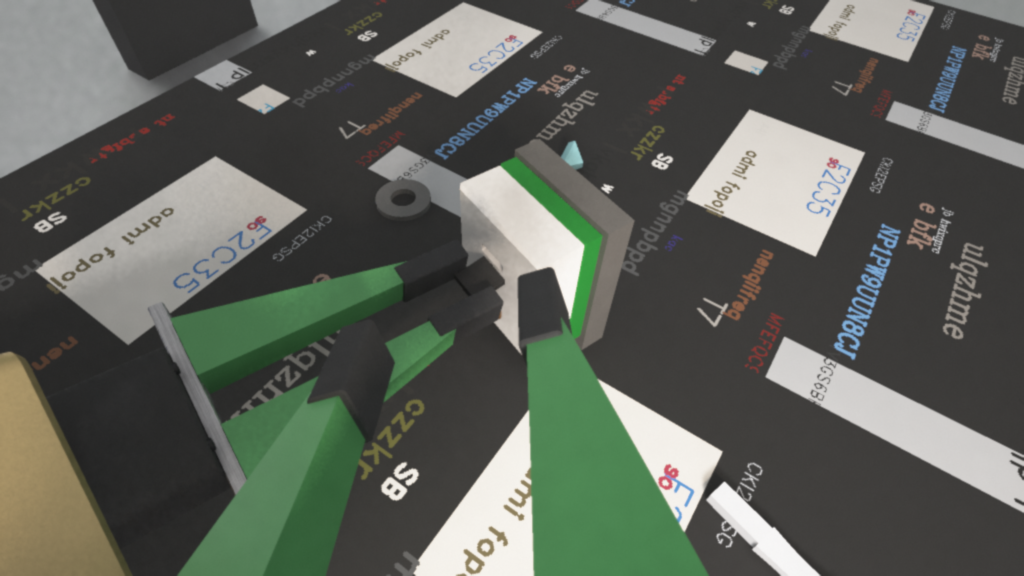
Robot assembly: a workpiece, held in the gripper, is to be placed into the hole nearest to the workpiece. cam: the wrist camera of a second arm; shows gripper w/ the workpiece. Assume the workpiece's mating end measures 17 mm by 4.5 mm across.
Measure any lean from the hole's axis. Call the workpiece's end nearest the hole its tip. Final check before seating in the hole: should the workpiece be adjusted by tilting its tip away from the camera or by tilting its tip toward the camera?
It should be adjusted by tilting its tip 3° away from the camera.
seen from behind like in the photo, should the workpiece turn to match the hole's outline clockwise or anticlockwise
anticlockwise
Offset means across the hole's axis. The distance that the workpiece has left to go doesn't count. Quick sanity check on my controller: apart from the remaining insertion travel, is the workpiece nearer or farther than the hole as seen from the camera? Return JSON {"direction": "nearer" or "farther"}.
{"direction": "farther"}
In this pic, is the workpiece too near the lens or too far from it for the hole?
Too far
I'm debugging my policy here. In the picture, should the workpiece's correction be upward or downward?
Upward
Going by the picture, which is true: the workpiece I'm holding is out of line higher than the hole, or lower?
lower
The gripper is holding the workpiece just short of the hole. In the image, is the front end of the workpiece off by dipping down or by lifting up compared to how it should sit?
up
